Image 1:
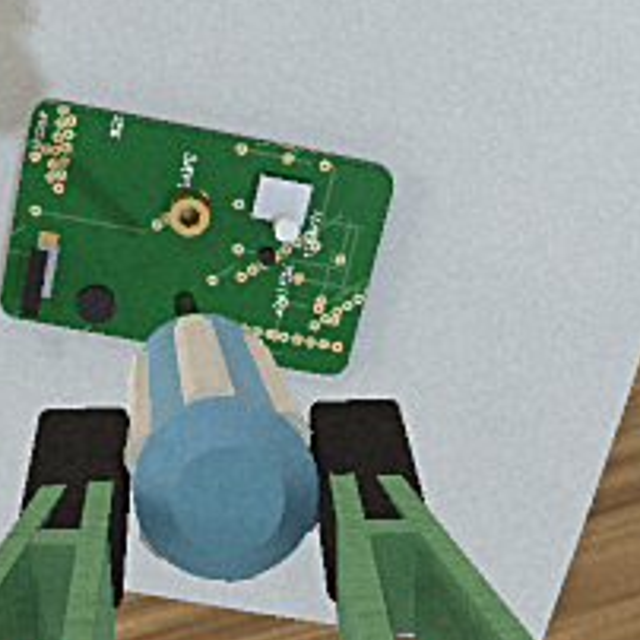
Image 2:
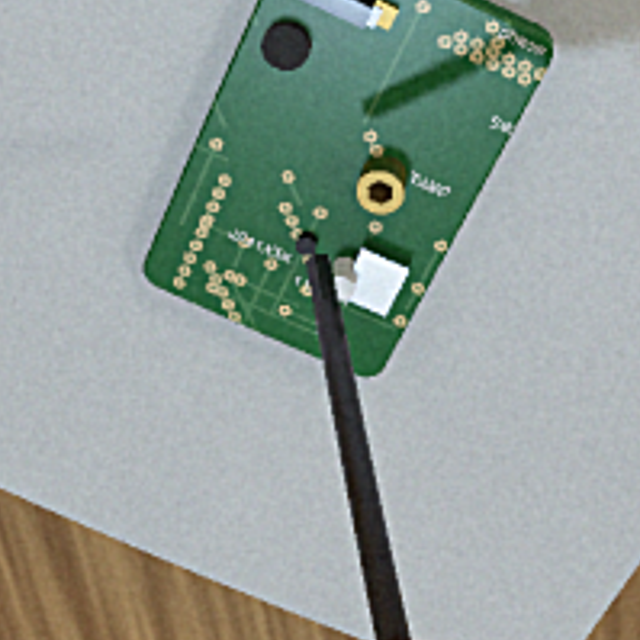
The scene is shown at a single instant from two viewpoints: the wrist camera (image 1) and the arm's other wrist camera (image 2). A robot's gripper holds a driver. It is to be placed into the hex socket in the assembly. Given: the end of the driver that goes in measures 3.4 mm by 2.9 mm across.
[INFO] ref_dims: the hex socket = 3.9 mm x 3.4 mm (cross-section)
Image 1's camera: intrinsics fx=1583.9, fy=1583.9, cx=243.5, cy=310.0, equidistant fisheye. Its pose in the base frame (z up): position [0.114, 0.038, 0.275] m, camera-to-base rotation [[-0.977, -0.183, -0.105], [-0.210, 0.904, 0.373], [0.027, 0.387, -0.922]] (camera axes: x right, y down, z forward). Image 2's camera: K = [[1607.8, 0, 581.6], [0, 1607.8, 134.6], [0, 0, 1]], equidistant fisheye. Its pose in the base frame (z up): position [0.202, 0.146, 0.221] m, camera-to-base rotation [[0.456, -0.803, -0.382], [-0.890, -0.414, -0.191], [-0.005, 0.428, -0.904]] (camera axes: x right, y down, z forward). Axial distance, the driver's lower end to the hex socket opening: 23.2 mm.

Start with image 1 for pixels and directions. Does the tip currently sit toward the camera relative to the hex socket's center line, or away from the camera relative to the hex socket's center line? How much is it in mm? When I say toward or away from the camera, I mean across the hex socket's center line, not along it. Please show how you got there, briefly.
Image 1: tip at [184, 299], hex socket at [189, 217]
Image 2: tip at [318, 262], hex socket at [380, 192]
Let g be the gap along the axis, d the offset away from image 1's camera, and s the offset to the right in image 1
s ≈ -0.6 mm
In image 1 it looks 12.8 mm out along the axis: 0.33 g + 0.94 d = 12.8
In image 2 it looks 10.4 mm out along the axis: 0.47 g - 0.01 d + 0.88 s = 10.4
Solving: g = 23.4 mm, d = 5.4 mm
=> away, 5.4 mm
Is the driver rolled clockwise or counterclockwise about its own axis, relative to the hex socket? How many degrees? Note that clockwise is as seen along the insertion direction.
Unclear from this view: somewhere between 3° counterclockwise and 39° counterclockwise. I'd look again from closer, or from another side.
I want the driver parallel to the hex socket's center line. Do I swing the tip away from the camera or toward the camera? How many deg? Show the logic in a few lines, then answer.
If it were straight, the driver would be seen about 22° from end-on
It's seen about 7° from end-on
Its rear end leans 22 - 7 = 15° toward the camera, so its tip points away from the camera
=> toward, 15°
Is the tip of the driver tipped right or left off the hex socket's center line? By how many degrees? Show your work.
Tip at [184, 299]
50 mm back along its center line: [195, 350]
If it were straight, that would be at [181, 451]
The difference has a component of 12.2 px right
At about 8.02 px/mm, that's 12.2 / 8.02 = 1.5 mm
Its rear end leans asin(1.5 / 50) = 2° that way, so its tip points left
=> left, 2°
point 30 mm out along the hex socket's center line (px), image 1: [188, 283]
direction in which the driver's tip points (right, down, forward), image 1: [-0.06, -0.13, 0.99]
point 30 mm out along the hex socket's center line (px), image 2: [351, 305]
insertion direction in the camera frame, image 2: [0.00, -0.43, 0.90]
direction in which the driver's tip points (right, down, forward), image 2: [-0.24, -0.51, 0.83]
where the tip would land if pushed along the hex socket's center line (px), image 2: [343, 178]
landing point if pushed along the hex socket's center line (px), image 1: [185, 247]
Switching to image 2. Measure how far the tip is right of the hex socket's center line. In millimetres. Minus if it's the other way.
-5.4
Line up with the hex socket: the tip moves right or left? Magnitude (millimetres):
right, 5.4 mm
